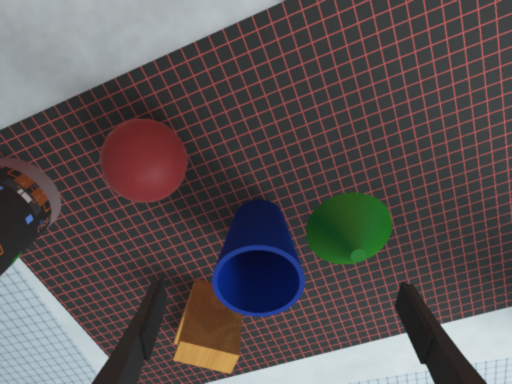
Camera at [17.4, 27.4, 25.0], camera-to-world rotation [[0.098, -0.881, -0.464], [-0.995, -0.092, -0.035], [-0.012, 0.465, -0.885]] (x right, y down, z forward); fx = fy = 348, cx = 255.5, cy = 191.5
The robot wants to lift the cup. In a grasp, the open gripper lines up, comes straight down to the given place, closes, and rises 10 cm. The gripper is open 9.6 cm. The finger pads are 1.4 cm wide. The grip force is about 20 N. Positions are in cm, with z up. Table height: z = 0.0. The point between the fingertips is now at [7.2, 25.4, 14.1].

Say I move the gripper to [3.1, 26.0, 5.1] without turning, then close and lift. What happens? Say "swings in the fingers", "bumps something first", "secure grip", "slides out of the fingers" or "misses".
secure grip

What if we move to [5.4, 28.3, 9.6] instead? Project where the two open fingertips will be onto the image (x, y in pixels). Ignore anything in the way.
[133, 251] and [307, 253]

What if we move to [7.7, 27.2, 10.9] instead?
[145, 232] and [341, 234]

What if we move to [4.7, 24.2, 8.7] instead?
[209, 257] and [373, 259]

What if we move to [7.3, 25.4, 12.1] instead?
[176, 257] and [382, 259]
